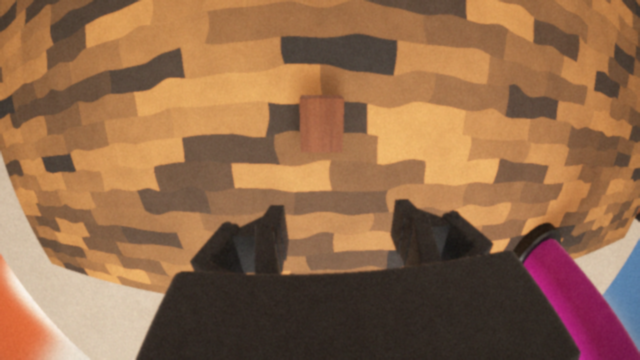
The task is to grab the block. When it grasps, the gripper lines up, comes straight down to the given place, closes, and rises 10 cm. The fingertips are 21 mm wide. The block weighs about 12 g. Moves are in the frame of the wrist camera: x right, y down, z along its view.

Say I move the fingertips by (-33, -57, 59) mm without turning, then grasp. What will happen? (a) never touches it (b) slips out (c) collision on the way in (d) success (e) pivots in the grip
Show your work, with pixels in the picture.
Open fingertips: (251, 128) and (321, 124)
Their height above the table: 12 mm
Way in: a finger hits the block at (321, 111).
Answer: c
